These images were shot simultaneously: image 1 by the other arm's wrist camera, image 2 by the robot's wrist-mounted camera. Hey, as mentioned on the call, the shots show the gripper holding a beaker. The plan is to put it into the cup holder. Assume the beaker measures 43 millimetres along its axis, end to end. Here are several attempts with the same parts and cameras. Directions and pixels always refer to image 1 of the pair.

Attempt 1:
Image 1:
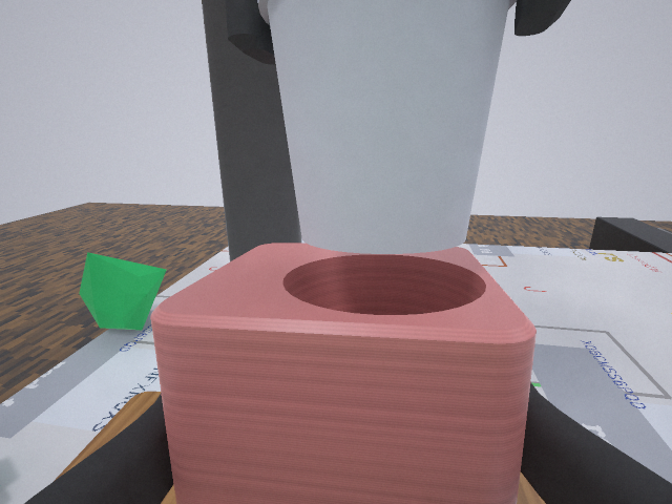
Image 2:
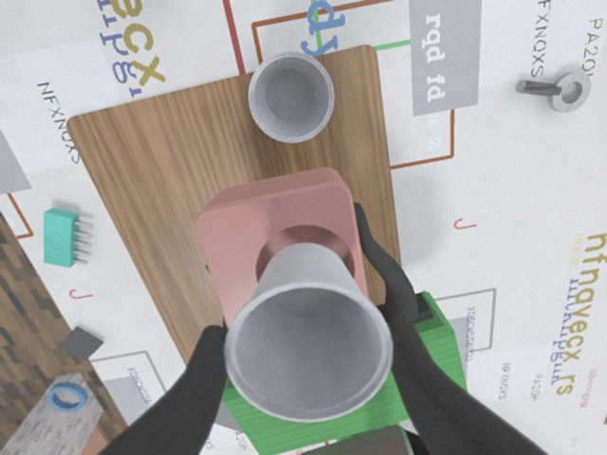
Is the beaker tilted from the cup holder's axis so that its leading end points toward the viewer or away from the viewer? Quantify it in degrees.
0°

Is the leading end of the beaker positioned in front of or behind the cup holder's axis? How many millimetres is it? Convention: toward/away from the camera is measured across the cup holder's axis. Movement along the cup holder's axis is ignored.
0.0 mm
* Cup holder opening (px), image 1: [381, 276]
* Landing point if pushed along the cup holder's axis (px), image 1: [381, 276]
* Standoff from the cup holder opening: 8.9 mm

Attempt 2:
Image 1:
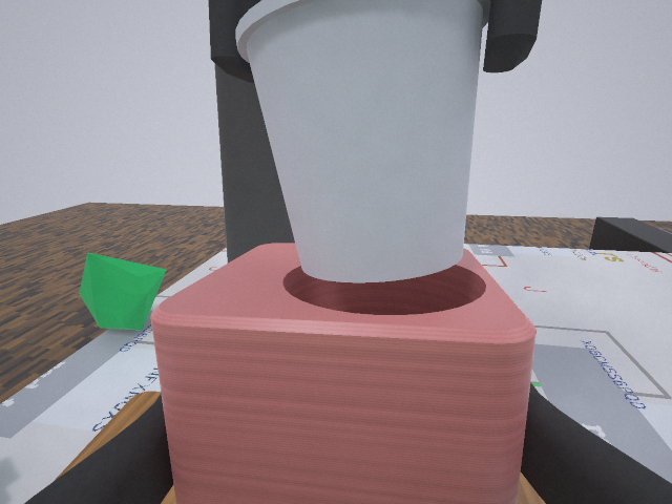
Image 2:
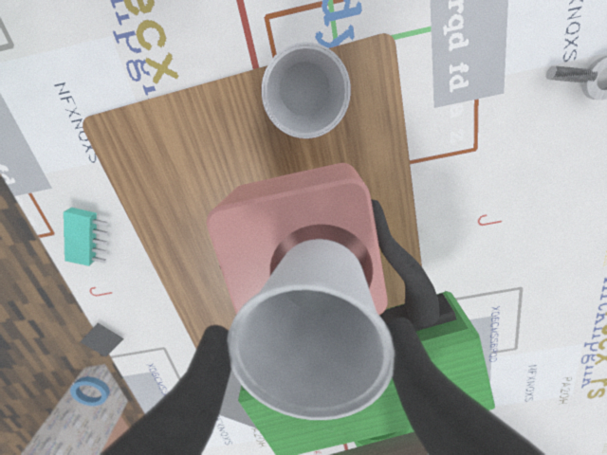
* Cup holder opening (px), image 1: [381, 276]
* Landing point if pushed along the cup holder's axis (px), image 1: [379, 276]
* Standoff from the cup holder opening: 4.3 mm

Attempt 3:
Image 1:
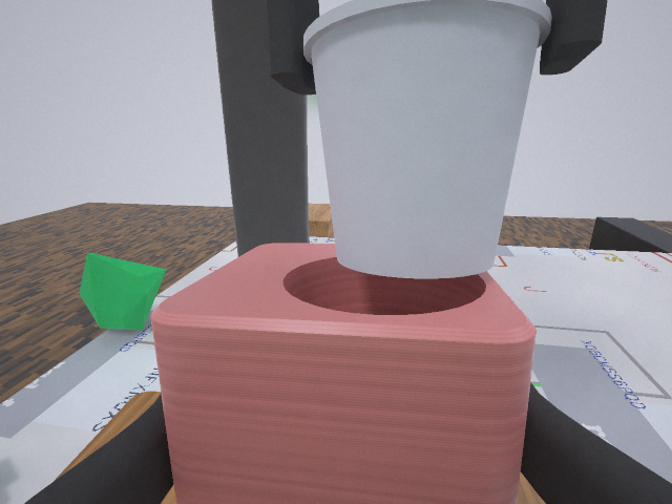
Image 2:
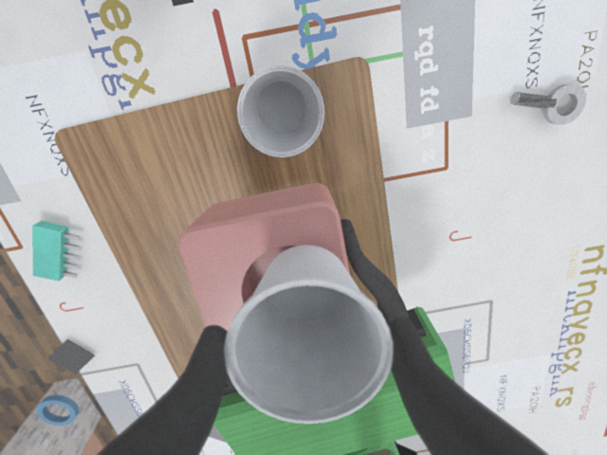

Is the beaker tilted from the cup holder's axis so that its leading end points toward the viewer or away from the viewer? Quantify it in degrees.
Toward, 1°

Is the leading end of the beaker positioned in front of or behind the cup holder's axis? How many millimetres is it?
Behind, 4.3 mm
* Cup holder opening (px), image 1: [381, 276]
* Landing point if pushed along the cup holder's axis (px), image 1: [411, 272]
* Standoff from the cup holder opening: 3.2 mm

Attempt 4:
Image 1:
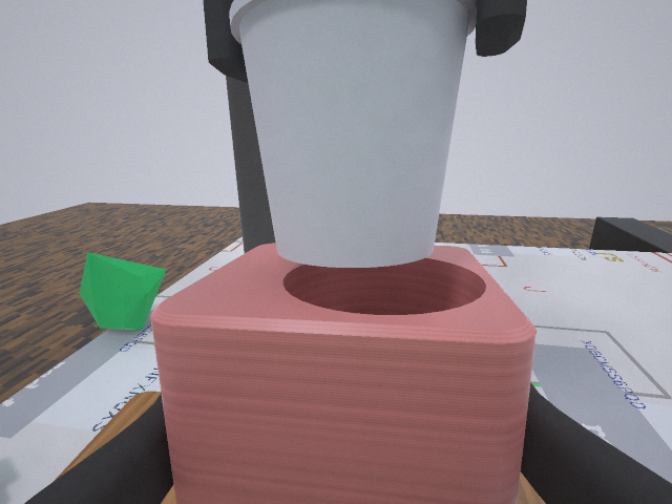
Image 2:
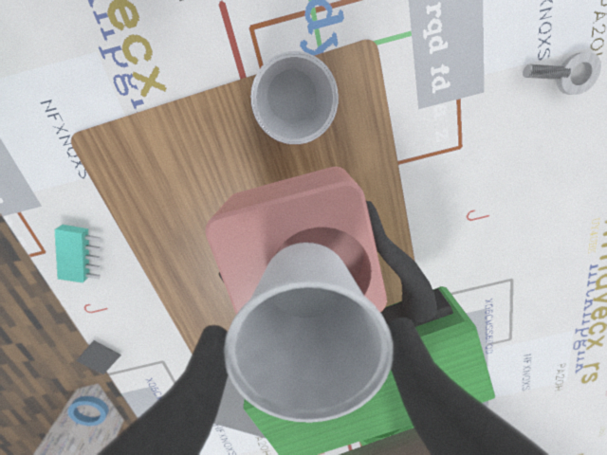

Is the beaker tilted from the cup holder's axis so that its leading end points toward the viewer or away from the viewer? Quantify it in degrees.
0°

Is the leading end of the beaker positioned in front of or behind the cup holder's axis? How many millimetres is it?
Behind, 2.0 mm
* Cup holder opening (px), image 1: [381, 276]
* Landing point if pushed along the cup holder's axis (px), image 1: [354, 274]
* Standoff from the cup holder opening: 5.9 mm

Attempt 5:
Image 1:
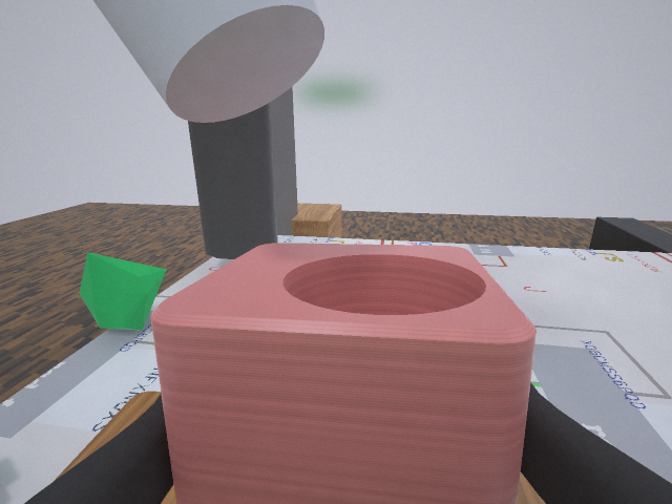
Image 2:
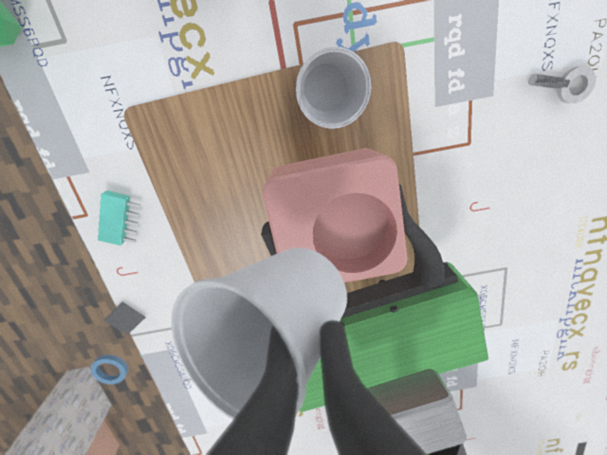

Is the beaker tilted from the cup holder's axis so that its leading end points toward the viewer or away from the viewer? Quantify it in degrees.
Toward, 12°

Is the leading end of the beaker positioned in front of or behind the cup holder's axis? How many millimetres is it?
Behind, 3.0 mm
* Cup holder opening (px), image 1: [381, 276]
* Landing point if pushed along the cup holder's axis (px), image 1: [262, 276]
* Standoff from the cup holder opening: 40.8 mm

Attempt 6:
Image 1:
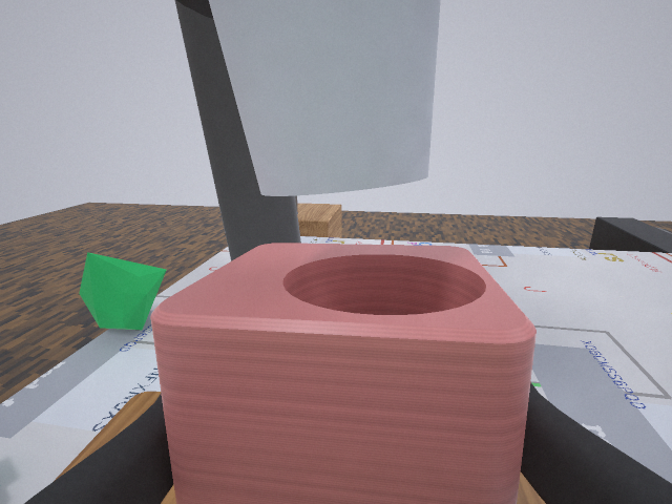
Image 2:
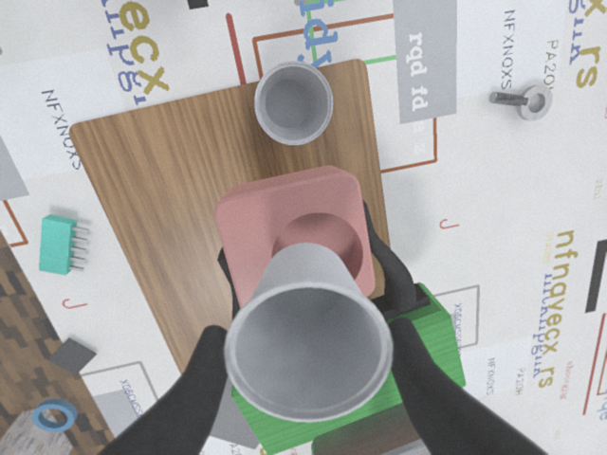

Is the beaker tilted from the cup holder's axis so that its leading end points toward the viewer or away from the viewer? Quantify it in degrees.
Away, 2°

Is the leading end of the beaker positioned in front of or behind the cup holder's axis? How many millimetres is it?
In front, 0.6 mm
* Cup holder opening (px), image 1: [381, 276]
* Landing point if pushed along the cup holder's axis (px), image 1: [344, 277]
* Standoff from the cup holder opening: 19.6 mm
